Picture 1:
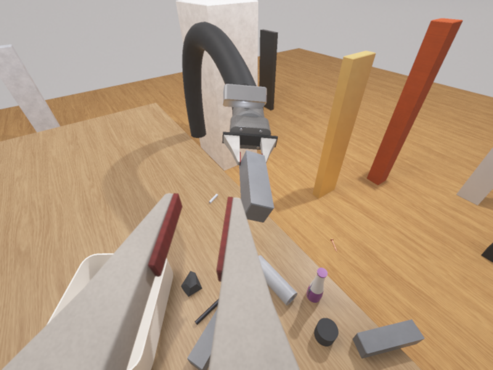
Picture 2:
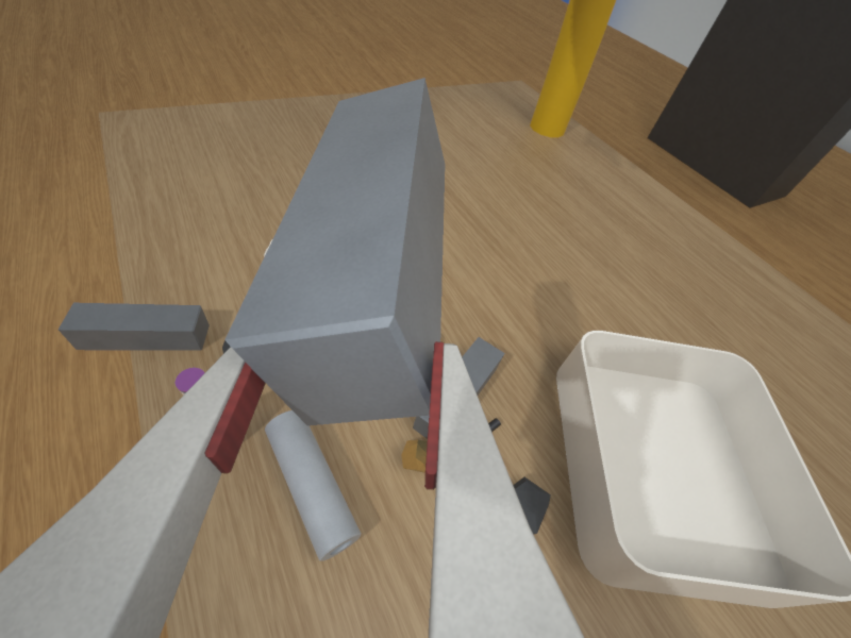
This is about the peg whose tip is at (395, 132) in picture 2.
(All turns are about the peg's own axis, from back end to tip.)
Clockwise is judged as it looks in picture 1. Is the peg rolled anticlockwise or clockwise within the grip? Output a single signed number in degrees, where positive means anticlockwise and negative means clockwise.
-15
